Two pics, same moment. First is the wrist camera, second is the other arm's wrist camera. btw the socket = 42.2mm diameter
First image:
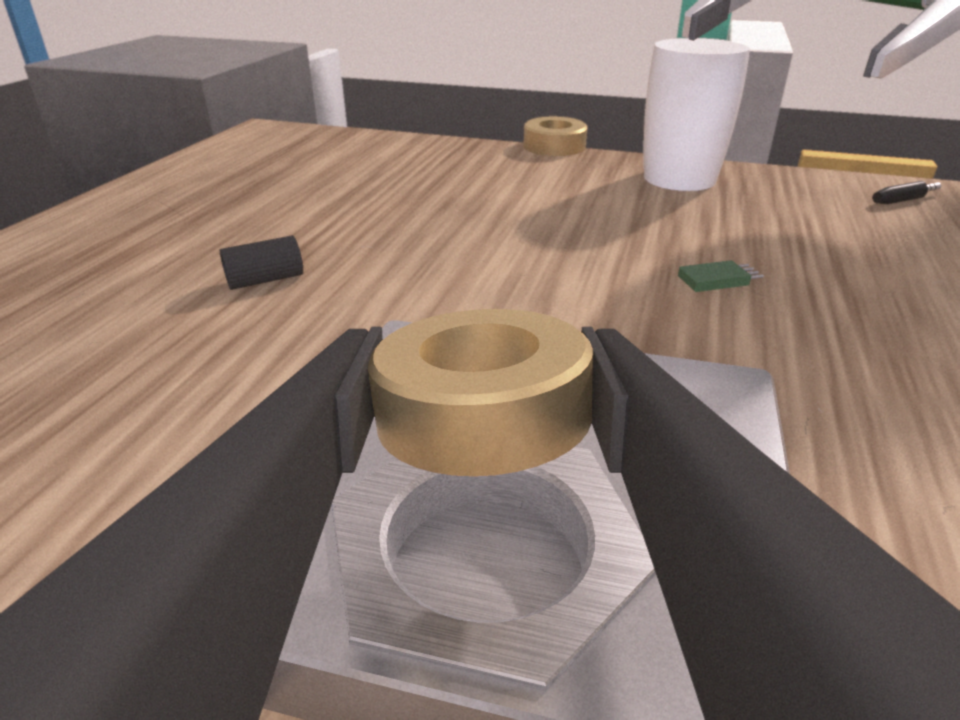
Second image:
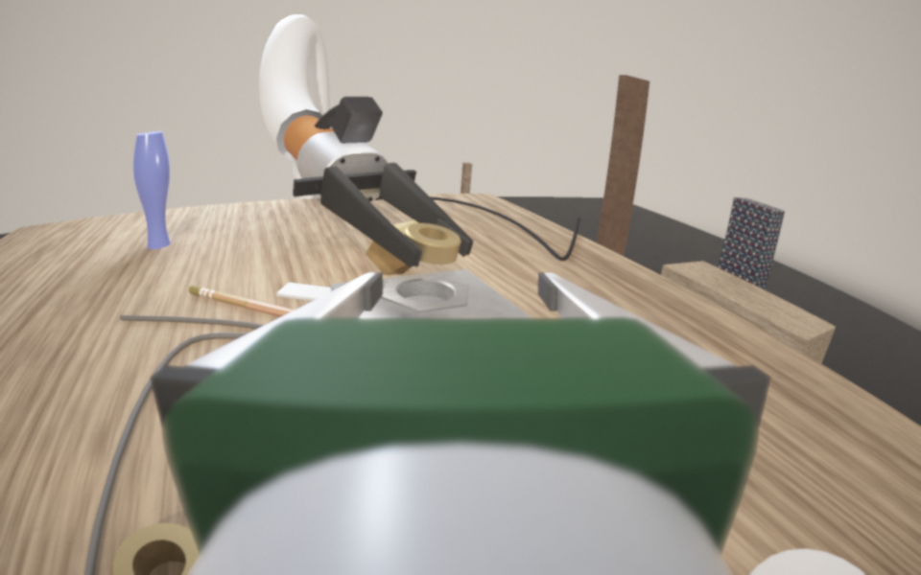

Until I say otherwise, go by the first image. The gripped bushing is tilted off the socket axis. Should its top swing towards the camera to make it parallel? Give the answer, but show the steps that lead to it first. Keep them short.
Leading end at (484, 415)
10 mm back along its center line: (480, 366)
If it were straight, that would be at (484, 371)
The difference has a component of 5.1 px away from the camera
At about 3.16 px/mm, that's 5.1 / 3.16 = 1.6 mm
Its top leans asin(1.6 / 10) = 9° that way, so its leading end points towards the camera
Answer: yes
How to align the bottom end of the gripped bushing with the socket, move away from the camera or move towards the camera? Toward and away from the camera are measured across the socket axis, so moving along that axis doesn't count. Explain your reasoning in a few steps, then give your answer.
The first image: leading end at (484, 415), socket at (487, 529)
The second image: leading end at (429, 251), socket at (425, 289)
Let g be the gap along the axis, d the offset away from the first image's camera, and s the offset to the right in the first image
s ≈ -0.7 mm
In the first image it looks 20.6 mm out along the axis: 0.67 g + 0.74 d = 20.6
In the second image it looks 27.0 mm out along the axis: 0.92 g - 0.31 d - 0.24 s = 27.0
Solving: g = 29.5 mm, d = 1.1 mm
Answer: towards
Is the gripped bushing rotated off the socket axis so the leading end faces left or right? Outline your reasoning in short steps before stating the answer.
Leading end at (484, 415)
10 mm back along its center line: (480, 366)
If it were straight, that would be at (484, 371)
The difference has a component of 3.7 px left
At about 5.58 px/mm, that's 3.7 / 5.58 = 0.7 mm
Its top leans asin(0.7 / 10) = 4° that way, so its leading end points right
Answer: right
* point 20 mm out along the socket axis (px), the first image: (487, 457)
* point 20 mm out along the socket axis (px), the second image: (427, 264)
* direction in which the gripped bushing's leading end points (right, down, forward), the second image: [-0.23, 0.87, 0.44]
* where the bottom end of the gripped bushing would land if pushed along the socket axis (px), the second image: (427, 290)
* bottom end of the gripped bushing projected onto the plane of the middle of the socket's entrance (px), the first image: (483, 525)
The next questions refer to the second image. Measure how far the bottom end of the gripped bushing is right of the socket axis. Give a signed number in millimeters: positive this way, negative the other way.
1.2
